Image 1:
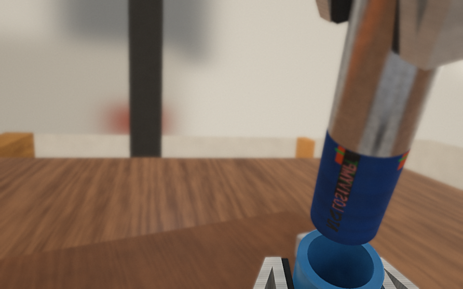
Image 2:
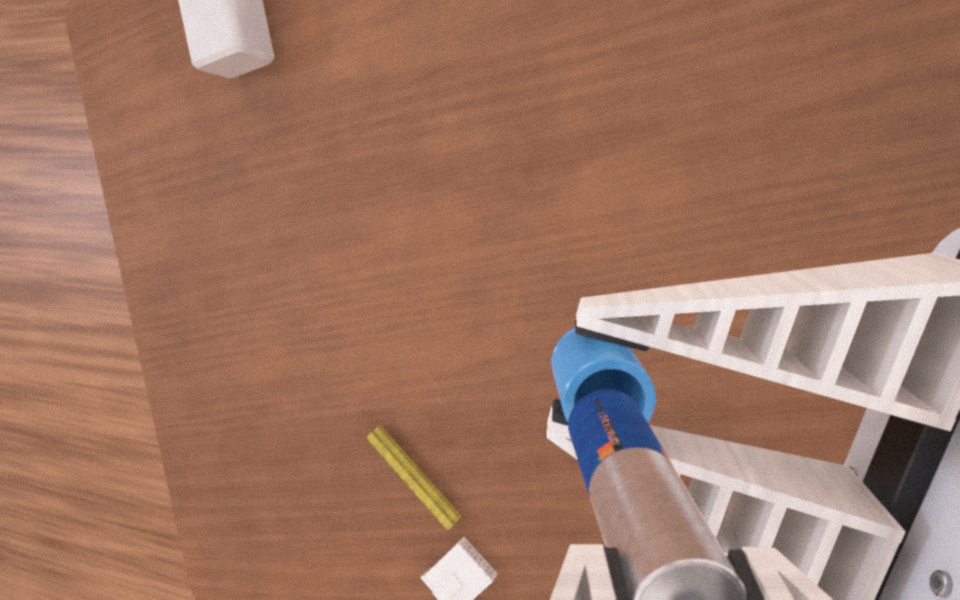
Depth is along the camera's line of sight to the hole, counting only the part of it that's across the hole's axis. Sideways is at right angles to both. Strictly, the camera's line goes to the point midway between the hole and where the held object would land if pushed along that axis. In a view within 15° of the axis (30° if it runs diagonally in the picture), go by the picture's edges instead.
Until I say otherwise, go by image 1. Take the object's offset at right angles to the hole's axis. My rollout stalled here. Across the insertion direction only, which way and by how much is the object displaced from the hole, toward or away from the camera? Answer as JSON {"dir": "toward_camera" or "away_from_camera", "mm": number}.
{"dir": "away_from_camera", "mm": 2.2}
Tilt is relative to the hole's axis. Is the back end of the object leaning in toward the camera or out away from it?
toward
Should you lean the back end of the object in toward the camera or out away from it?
away
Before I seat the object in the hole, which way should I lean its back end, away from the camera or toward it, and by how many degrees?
Away from the camera, by 2 degrees.
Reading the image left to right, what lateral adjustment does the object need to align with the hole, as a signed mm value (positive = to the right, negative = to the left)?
+1.7 mm
